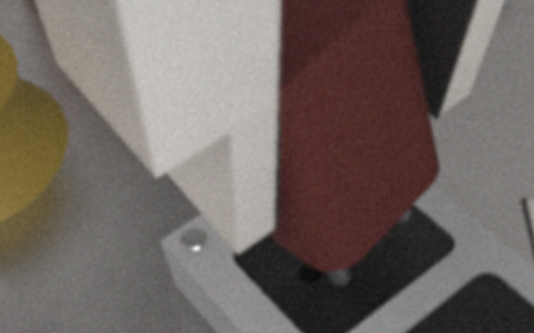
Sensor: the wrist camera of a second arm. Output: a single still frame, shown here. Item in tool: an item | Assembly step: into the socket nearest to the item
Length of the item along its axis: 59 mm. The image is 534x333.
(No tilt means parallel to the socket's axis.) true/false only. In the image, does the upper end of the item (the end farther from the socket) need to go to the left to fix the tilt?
false
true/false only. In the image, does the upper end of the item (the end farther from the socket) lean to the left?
true
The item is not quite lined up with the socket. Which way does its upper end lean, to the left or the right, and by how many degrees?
To the left, 13.3°
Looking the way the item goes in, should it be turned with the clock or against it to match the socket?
With it
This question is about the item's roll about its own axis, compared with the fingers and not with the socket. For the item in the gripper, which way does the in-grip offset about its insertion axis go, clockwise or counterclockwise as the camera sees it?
counterclockwise
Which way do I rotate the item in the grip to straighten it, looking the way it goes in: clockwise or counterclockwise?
clockwise
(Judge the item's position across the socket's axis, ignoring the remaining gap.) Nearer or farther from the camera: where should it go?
farther
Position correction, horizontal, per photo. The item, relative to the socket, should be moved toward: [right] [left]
Left
